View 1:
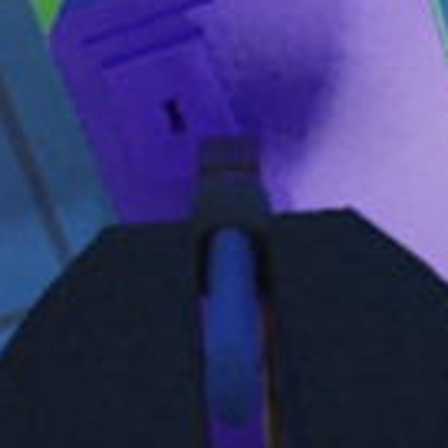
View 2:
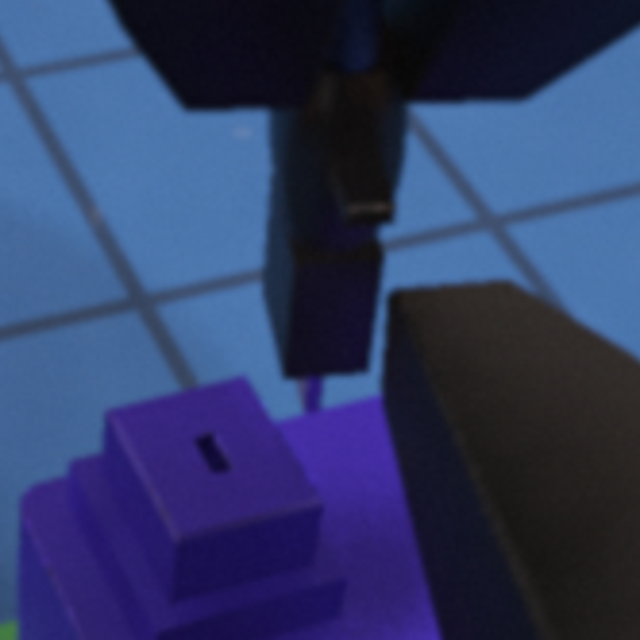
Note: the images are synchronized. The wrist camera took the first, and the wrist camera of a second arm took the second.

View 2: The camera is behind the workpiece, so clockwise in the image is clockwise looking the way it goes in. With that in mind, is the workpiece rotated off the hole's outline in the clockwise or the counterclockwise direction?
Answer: It's rotated off in the clockwise direction.
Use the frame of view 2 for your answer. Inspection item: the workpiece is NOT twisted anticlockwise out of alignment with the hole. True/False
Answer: True
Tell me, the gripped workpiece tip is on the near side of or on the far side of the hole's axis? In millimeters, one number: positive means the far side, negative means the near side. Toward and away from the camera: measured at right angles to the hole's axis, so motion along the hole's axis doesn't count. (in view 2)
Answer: -1
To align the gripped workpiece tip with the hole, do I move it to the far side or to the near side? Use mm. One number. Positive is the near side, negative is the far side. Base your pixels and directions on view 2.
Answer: -1
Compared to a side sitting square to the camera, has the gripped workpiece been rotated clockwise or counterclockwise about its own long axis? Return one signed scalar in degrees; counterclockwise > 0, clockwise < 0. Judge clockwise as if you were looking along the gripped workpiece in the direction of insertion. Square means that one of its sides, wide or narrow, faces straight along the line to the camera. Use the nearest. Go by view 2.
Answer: +14.8
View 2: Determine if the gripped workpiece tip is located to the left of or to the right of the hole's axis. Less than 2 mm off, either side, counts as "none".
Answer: right
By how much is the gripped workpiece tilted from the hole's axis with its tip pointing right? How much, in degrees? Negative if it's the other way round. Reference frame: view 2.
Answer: +2.1
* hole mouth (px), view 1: (174, 116)
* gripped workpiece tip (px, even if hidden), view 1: (231, 161)
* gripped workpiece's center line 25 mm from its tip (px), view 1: (231, 242)
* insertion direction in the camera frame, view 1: [-0.08, -0.38, 0.92]
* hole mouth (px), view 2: (212, 452)
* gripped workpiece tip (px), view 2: (307, 394)
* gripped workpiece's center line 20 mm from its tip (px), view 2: (331, 175)
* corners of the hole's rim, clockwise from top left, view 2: (193, 436), (211, 431), (232, 467), (214, 472)
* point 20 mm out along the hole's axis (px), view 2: (236, 249)
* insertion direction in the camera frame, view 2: [-0.05, 0.69, 0.72]
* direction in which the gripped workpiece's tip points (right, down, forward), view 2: [-0.01, 0.68, 0.73]
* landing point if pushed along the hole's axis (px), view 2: (293, 477)
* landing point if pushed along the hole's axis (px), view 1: (228, 139)
